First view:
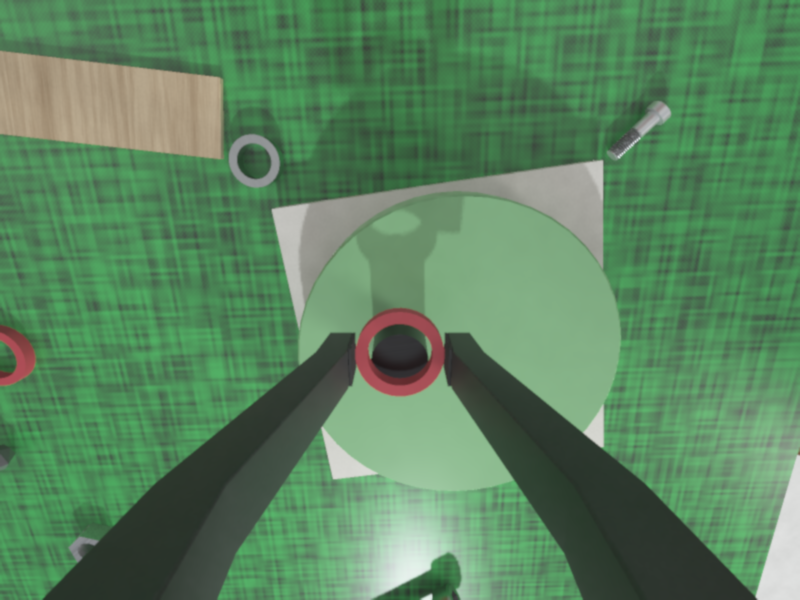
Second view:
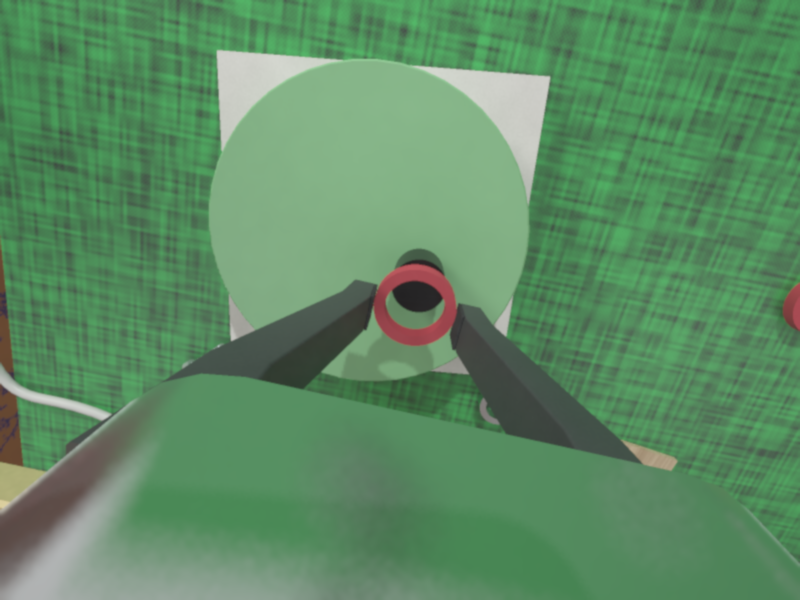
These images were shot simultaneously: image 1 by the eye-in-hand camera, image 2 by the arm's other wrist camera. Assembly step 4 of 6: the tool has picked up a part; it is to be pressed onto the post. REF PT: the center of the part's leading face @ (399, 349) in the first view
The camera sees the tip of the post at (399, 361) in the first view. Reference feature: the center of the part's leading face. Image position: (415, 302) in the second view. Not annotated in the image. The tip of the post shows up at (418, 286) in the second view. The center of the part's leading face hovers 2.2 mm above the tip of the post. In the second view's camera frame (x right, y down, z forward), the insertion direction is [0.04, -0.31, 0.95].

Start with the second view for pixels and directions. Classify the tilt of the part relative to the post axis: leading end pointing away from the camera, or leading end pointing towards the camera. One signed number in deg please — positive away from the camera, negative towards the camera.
-4.3
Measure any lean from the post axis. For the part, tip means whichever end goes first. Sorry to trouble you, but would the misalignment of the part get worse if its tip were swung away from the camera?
No
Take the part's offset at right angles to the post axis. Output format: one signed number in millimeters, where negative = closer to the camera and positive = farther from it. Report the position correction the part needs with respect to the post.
-6
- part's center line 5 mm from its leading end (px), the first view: (399, 353)
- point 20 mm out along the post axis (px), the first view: (399, 388)
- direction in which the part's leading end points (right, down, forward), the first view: [0.00, -0.22, 0.98]
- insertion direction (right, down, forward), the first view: [0.00, -0.30, 0.96]
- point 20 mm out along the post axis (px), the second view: (418, 303)
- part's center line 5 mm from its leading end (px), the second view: (414, 307)
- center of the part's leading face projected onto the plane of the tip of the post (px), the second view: (415, 300)
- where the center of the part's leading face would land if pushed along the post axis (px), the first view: (399, 346)
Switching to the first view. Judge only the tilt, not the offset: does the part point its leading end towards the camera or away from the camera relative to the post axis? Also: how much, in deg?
away, 4.3°
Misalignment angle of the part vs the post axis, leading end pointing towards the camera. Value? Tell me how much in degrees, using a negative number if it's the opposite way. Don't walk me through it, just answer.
-4.3
